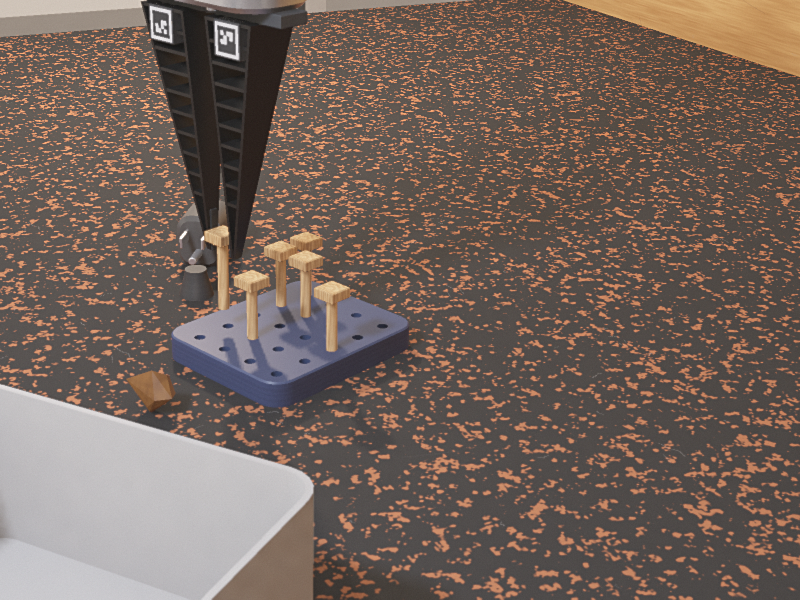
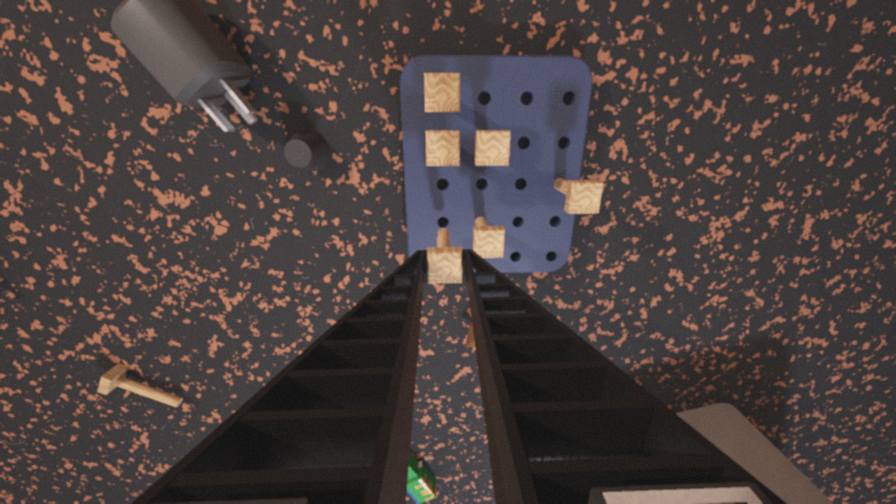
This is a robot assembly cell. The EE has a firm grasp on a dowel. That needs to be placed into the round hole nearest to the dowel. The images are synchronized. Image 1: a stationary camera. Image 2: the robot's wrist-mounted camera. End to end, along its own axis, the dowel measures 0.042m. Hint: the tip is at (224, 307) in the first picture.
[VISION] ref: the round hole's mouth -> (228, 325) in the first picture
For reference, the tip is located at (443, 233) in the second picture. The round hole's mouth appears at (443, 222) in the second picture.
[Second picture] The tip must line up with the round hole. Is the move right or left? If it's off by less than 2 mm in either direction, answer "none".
none

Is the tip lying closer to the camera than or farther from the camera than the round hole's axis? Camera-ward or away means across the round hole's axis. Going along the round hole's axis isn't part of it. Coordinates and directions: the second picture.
Farther
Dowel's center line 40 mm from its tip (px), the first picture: (222, 235)
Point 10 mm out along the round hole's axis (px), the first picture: (227, 308)
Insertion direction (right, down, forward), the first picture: [-0.02, 0.91, 0.41]
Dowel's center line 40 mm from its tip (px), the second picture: (444, 265)
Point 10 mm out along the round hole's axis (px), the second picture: (443, 228)
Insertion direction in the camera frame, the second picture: [-0.03, -0.37, 0.93]
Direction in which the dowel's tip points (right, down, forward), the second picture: [-0.03, -0.37, 0.93]
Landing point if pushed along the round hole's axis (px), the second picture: (443, 227)
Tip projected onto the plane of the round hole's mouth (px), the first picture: (224, 327)

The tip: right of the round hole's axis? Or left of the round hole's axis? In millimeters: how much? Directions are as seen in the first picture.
Left, 1.8 mm

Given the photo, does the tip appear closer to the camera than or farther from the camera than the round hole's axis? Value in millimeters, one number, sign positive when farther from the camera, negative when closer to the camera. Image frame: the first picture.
-1.6

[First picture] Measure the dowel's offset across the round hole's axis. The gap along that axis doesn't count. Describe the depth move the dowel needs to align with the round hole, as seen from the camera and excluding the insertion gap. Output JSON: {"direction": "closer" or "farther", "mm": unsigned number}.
{"direction": "farther", "mm": 1.6}
